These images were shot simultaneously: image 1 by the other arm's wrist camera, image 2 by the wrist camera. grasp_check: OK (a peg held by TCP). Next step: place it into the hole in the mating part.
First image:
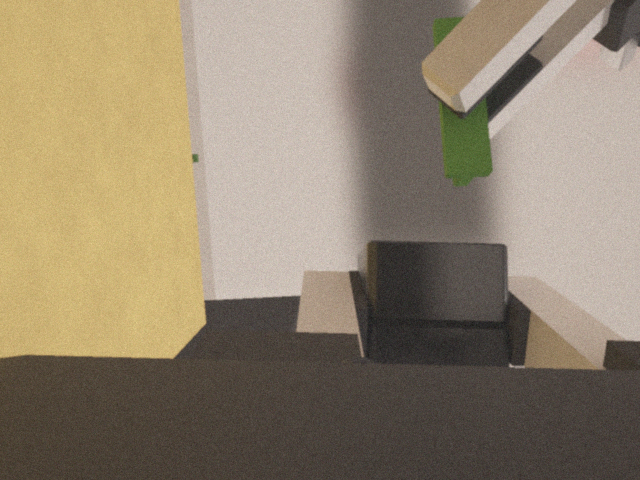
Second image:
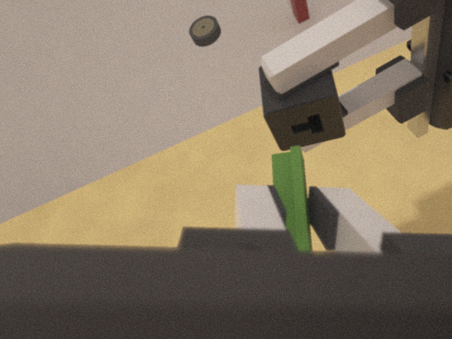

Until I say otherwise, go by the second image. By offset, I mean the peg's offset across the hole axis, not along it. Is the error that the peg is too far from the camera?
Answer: No

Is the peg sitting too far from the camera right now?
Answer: No

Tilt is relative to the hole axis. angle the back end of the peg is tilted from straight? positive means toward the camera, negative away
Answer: -4°

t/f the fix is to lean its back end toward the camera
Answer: true

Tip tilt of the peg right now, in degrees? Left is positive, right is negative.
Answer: -3°

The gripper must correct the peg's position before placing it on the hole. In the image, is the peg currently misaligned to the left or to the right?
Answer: To the left

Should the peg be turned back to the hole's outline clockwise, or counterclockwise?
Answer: counterclockwise

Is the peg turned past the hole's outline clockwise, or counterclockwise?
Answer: clockwise
